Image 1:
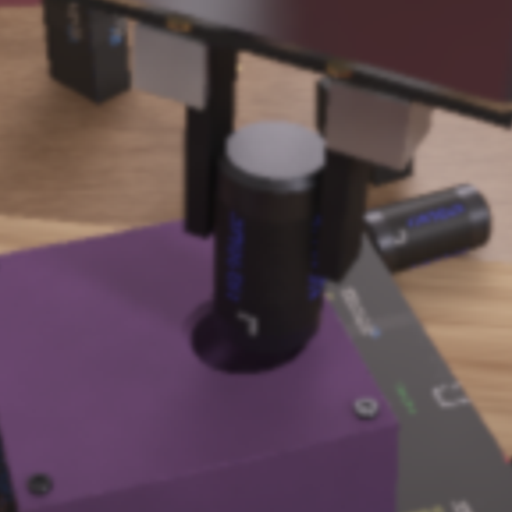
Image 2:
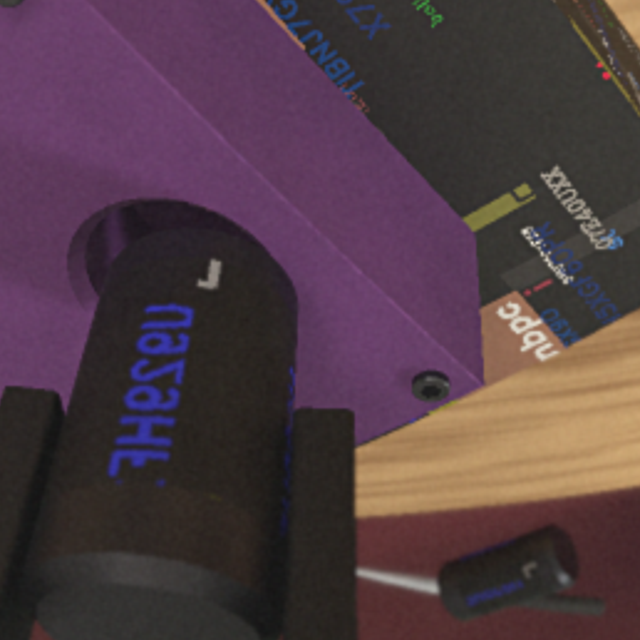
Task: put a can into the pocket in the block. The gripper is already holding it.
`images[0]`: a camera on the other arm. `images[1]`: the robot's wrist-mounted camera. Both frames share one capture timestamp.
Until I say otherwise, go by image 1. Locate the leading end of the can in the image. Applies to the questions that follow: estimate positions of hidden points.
(266, 322)
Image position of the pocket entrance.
(246, 331)
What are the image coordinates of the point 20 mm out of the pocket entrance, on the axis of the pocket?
(242, 263)
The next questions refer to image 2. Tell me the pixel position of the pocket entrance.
(174, 287)
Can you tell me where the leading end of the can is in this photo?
(202, 293)
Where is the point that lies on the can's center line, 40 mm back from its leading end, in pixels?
(159, 559)
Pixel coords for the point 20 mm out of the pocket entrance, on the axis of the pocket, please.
(138, 399)
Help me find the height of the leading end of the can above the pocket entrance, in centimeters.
0.3 cm
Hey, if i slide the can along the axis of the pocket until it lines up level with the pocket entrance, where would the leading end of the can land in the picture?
(205, 280)
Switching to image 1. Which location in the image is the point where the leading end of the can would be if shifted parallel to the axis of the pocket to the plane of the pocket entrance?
(266, 331)
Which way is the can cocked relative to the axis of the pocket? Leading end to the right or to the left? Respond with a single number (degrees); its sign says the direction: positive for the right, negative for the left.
-4
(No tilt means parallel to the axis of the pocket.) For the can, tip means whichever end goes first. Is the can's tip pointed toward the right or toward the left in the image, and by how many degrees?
Toward the left, 4°
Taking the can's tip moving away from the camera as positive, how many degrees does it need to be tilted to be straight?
-2°
